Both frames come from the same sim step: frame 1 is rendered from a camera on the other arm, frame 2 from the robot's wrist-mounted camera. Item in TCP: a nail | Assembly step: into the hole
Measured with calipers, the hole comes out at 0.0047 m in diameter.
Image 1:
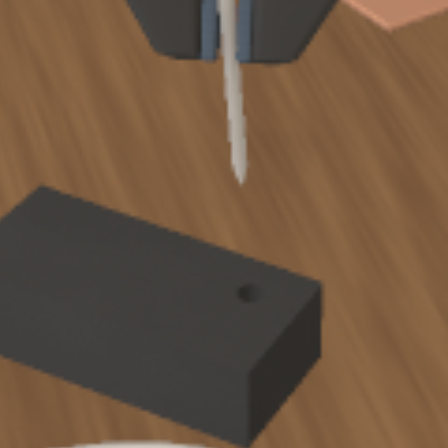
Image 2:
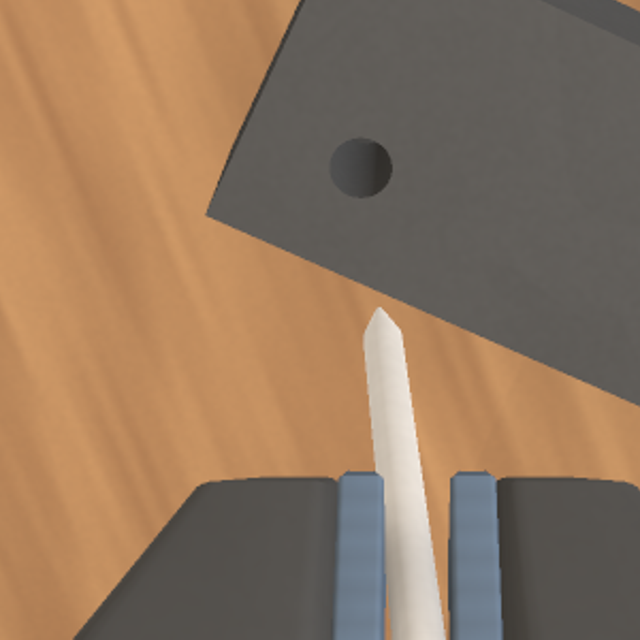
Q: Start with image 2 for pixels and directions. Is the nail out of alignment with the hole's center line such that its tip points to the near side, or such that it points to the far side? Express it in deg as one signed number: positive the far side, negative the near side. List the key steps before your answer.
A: If it were straight, the nail would be seen about 24° from end-on
It's seen about 29° from end-on
Its back end leans 29 - 24 = 5° to the far side, so its tip points to the near side
Answer: -5

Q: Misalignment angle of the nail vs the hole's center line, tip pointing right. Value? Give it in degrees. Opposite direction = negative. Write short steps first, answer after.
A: Tip at x=379, y=309
20 mm back along its center line: x=403, y=513
If it were straight, that would be at x=368, y=481
The difference has a component of 37.6 px right
At about 20.65 px/mm, that's 37.6 / 20.65 = 1.8 mm
Its back end leans asin(1.8 / 20) = 5° that way, so its tip points left
Answer: -5

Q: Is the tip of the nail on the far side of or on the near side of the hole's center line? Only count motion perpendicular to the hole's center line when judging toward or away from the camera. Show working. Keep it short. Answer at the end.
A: Image 2: tip at x=379, y=309, hole at x=360, y=168
Image 1: tip at x=241, y=185, hole at x=251, y=293
Let g be the gap along the axis, d the offset away from image 2's camera, and s the offset to the right in image 2
s ≈ 2.0 mm
In image 2 it looks 8.4 mm out along the axis: 0.32 g + 0.95 d - 0.03 s = 8.4
In image 1 it looks 16.9 mm out along the axis: 0.77 g + 0.63 d + 0.09 s = 16.9
Solving: g = 19.9 mm, d = 2.2 mm
Answer: far side

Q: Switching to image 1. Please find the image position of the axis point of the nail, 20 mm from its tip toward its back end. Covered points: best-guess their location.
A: x=232, y=68

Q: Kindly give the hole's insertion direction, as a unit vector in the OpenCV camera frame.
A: [-0.10, 0.78, 0.62]

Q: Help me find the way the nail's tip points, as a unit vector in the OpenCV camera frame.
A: [-0.01, 0.83, 0.56]

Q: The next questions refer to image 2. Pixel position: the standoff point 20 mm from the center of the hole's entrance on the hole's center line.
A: x=348, y=274

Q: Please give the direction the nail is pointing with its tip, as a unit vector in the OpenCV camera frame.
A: [-0.08, -0.30, 0.95]

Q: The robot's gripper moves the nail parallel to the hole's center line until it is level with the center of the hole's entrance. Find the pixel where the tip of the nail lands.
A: x=385, y=198

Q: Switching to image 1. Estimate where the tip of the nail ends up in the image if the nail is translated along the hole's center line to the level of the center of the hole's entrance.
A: x=241, y=283

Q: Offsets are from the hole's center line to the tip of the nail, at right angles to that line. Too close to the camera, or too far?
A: Too far.

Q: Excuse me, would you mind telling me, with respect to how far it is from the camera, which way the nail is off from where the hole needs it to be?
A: Too far from the camera

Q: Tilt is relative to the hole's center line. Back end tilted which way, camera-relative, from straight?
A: Away from the camera.

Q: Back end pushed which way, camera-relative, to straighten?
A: Toward the camera.
